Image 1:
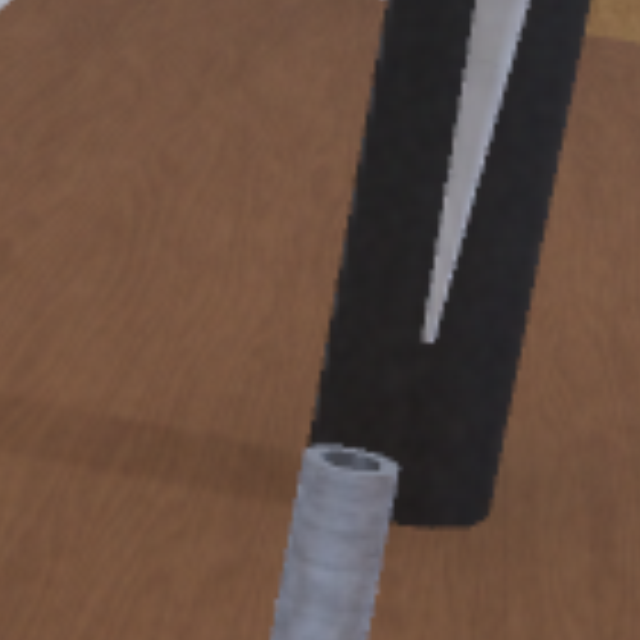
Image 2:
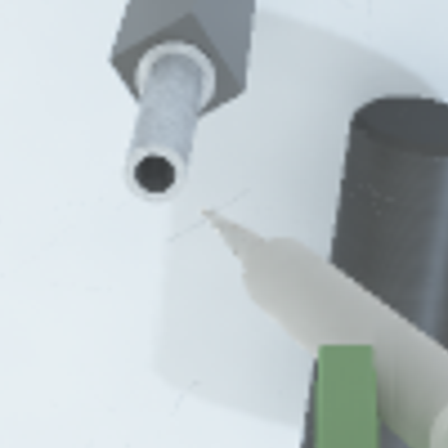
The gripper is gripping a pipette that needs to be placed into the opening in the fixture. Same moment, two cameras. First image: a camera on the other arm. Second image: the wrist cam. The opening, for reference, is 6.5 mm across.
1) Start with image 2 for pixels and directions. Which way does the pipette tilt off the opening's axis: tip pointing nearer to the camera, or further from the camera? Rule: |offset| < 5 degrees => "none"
Further
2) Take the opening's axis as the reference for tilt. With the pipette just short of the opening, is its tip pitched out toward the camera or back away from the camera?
Back away from the camera
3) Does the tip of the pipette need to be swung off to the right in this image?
Yes.
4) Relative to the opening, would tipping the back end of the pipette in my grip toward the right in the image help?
No
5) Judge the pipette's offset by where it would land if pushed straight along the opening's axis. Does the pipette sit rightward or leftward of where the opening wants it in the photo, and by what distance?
Rightward, 8.0 mm
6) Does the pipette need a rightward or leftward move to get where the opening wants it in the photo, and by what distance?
Leftward, 8.0 mm
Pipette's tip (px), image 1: [427, 342]
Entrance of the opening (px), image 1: [351, 460]
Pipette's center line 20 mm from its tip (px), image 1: [468, 155]
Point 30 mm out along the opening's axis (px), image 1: [403, 176]
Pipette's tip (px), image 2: [202, 208]
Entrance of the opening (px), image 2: [155, 174]
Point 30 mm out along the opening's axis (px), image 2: [136, 258]
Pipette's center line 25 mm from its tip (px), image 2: [245, 245]
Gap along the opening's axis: 12.3 mm
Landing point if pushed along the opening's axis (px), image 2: [207, 176]
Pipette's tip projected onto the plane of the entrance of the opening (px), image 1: [406, 455]
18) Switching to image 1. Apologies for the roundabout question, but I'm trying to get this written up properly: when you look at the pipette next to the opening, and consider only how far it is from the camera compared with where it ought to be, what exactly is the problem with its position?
It's too far from the camera
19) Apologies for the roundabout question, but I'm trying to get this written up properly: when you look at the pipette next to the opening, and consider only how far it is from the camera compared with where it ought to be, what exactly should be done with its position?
Move it closer to the camera
